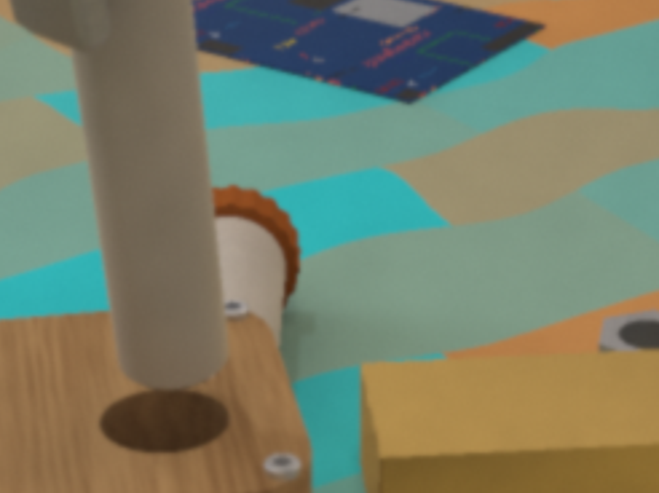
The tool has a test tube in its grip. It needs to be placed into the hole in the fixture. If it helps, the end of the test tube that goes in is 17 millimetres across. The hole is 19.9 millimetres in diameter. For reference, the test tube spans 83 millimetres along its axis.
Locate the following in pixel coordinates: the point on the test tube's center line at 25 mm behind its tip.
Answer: (156, 221)

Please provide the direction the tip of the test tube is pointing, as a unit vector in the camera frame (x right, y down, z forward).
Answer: [0.04, 0.72, 0.69]

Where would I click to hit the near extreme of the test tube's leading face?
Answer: (176, 390)

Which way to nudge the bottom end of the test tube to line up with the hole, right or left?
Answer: left

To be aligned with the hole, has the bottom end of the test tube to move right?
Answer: no

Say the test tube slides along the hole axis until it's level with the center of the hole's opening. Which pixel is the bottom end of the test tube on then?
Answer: (176, 411)

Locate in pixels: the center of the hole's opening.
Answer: (164, 420)

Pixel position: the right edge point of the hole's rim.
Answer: (229, 417)

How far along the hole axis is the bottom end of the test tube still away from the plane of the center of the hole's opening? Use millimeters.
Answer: 9.0 mm

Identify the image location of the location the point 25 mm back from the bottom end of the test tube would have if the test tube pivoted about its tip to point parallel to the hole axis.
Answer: (166, 206)

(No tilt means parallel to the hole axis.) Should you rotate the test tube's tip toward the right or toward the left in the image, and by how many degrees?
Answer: Toward the left, 3.5°

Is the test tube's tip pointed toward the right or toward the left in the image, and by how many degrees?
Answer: Toward the right, 3.5°

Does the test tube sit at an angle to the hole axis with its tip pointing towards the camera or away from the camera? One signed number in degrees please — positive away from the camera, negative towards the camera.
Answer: 9.7

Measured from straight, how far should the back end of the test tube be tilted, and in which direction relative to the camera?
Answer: 9.7°, away from the camera

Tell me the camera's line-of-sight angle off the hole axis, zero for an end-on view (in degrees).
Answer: 60.5

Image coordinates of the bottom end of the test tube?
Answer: (174, 359)
